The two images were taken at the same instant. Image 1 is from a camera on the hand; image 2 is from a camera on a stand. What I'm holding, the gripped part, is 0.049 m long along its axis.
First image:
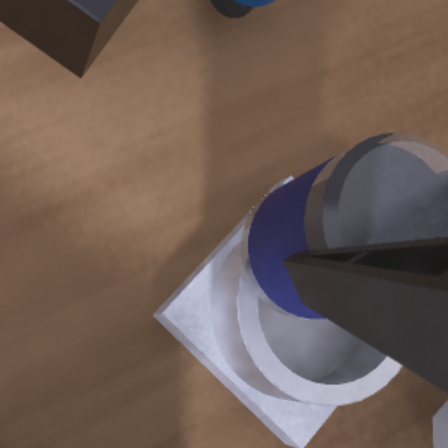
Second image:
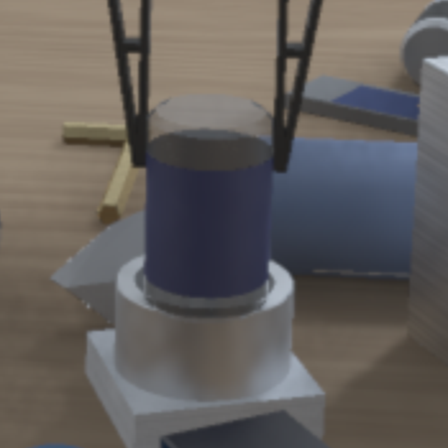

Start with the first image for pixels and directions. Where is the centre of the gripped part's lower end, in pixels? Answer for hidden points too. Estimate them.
[302, 252]
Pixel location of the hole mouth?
[332, 305]
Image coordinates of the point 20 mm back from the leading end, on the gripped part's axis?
[339, 240]
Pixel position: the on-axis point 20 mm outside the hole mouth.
[372, 299]
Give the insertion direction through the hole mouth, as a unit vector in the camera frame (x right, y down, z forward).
[-0.31, 0.13, 0.94]
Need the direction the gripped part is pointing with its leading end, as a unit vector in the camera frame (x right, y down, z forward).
[-0.31, 0.13, 0.94]
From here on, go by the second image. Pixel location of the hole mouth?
[204, 280]
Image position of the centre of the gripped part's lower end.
[205, 301]
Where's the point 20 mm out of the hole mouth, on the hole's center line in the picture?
[206, 205]
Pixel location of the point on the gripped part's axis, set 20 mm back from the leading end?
[207, 224]
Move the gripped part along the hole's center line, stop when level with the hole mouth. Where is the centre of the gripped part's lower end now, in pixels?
[205, 302]
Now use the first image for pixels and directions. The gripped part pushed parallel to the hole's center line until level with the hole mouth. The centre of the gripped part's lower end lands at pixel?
[302, 252]
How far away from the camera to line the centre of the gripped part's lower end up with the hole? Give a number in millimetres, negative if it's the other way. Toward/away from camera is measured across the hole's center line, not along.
4.3
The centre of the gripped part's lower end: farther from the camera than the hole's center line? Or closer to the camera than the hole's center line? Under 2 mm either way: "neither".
Closer
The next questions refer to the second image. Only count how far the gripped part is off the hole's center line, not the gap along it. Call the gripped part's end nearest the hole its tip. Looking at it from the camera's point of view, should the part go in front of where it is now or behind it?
behind
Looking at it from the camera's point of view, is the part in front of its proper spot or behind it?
front
